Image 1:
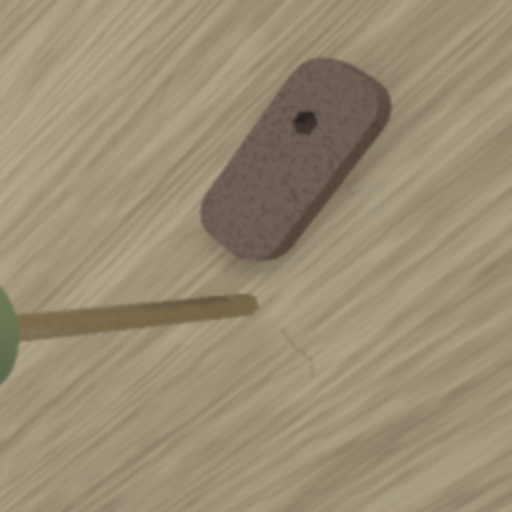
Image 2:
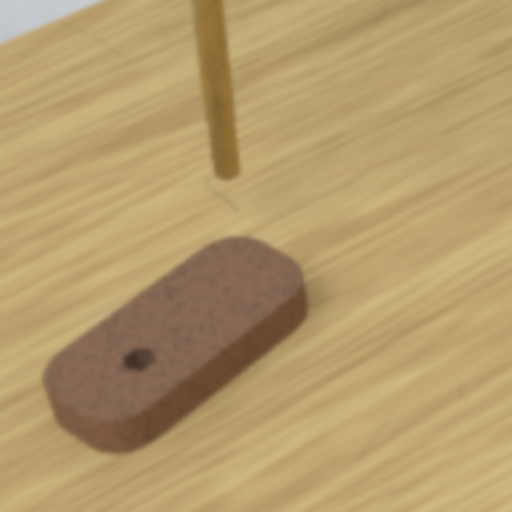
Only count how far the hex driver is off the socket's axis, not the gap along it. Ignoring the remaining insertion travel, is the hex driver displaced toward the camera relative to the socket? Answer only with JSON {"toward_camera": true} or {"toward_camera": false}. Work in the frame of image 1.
{"toward_camera": false}
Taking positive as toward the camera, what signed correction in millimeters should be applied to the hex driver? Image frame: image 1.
+6.1 mm
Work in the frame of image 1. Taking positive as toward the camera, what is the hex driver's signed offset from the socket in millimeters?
-6.1 mm
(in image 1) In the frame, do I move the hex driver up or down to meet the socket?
up
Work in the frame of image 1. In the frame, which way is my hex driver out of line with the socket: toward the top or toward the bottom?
bottom
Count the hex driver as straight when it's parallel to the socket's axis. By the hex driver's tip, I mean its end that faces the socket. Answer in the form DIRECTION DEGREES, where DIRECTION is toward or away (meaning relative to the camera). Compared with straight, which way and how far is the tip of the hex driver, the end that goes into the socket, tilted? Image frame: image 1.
toward 3
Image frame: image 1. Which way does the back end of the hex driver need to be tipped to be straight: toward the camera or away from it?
The back end needs to be tipped toward the camera.
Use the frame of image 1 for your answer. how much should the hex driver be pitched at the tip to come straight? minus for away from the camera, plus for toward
-3°
